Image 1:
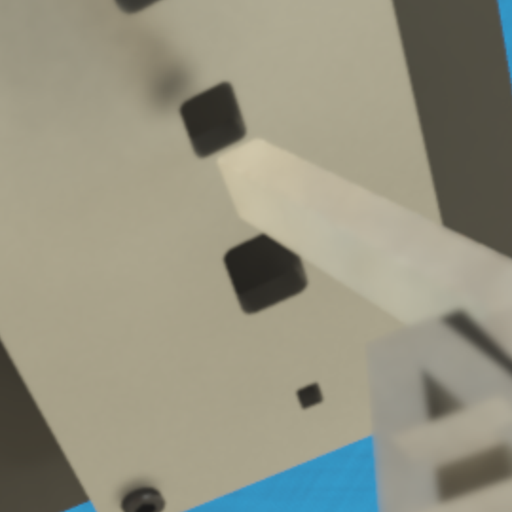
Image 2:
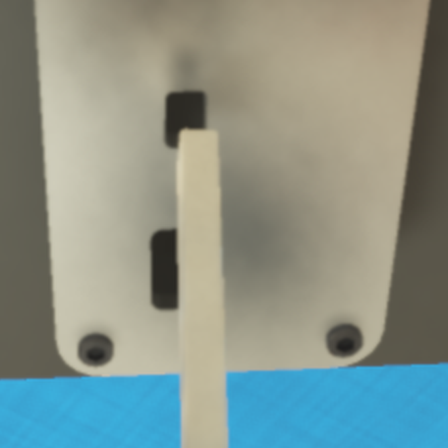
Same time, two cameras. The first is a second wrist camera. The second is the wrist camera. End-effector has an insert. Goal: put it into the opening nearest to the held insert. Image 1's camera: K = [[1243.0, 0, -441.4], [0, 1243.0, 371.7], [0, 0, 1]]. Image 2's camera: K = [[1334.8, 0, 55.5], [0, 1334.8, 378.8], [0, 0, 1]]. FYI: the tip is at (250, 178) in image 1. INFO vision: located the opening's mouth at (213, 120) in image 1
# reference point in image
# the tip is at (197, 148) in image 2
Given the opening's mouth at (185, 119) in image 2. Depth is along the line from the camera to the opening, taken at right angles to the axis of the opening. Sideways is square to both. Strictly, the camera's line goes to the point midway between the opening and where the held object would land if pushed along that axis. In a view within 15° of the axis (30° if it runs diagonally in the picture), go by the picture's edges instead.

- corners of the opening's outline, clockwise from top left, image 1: (176, 105), (229, 77), (249, 136), (197, 161)
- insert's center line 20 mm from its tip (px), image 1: (347, 233)
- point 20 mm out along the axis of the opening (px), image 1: (311, 230)
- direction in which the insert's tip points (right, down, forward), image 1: [0.11, -0.37, 0.92]
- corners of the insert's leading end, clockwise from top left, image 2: (181, 128), (218, 129), (212, 167), (176, 166)
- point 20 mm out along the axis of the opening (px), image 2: (198, 207)
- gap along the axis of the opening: 9.0 mm
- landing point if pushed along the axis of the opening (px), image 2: (191, 111)
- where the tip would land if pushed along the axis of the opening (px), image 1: (209, 132)

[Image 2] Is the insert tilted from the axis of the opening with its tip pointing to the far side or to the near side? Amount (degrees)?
20 degrees to the near side

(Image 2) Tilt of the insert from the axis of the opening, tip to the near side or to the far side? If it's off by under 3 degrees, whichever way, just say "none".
near side

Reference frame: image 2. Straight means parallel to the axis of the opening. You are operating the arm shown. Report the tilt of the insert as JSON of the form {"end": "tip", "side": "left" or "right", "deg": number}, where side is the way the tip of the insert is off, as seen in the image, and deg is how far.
{"end": "tip", "side": "right", "deg": 6}

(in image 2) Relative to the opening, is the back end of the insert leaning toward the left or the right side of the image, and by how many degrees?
Toward the left side, 6 degrees

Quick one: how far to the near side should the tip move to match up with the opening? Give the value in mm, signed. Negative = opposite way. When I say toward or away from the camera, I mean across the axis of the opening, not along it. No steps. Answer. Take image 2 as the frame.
-1.1

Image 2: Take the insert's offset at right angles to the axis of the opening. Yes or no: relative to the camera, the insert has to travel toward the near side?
No

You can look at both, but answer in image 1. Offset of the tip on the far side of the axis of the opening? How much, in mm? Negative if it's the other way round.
1.0
